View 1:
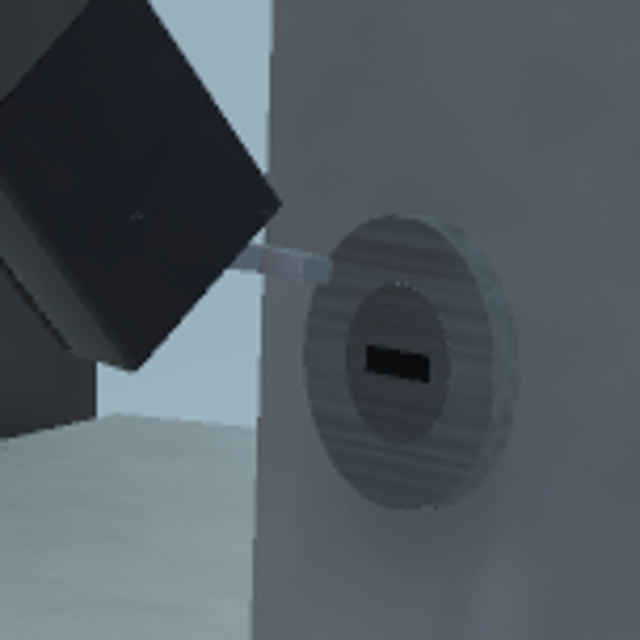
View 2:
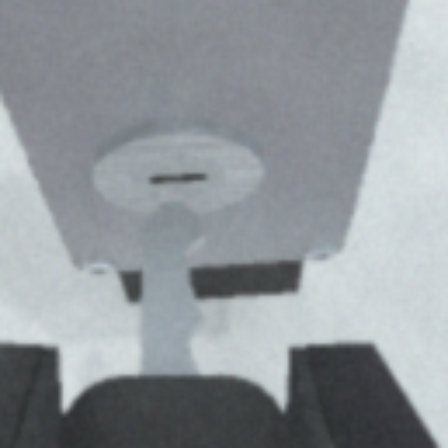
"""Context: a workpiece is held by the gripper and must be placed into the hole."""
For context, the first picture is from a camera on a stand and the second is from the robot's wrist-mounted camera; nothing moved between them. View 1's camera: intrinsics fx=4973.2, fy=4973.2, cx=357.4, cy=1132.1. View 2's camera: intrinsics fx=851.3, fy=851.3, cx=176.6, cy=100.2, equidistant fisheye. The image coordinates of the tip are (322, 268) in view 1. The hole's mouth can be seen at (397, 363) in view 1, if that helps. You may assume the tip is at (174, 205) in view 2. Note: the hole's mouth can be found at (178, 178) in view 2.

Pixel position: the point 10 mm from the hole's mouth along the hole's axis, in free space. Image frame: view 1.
(312, 369)

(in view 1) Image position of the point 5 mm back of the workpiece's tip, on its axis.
(278, 262)

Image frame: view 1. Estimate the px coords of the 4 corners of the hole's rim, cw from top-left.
(366, 344), (430, 355), (428, 383), (365, 371)

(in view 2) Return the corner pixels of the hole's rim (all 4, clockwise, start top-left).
(149, 176), (206, 172), (206, 180), (150, 183)

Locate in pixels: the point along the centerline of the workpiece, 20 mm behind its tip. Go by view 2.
(174, 333)

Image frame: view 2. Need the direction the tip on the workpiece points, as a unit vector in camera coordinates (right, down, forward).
[0.00, -0.74, 0.67]

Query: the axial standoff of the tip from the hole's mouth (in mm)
9.0 mm

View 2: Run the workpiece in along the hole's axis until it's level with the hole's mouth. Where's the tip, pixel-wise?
(172, 150)

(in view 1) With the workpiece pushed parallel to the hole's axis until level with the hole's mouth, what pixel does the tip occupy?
(399, 265)

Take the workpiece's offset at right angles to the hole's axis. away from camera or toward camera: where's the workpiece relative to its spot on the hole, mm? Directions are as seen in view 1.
toward camera, 1.0 mm

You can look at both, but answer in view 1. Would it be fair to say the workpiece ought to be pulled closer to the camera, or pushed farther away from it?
pushed

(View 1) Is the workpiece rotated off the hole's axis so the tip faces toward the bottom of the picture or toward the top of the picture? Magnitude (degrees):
Down, 9°

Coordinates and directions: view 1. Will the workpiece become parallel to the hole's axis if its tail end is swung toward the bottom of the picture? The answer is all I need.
Yes

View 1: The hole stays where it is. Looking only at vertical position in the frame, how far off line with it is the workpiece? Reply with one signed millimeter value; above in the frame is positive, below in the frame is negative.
+8.8 mm

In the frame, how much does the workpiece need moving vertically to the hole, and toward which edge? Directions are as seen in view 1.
8.8 mm, toward the bottom edge

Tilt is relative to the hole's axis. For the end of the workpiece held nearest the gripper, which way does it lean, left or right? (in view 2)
left

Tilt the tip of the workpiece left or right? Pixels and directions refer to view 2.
Left

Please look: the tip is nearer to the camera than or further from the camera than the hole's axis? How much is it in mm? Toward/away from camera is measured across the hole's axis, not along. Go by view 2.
Nearer, 8.8 mm

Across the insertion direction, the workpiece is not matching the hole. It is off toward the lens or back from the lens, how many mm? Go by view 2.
Toward the lens, 8.8 mm.
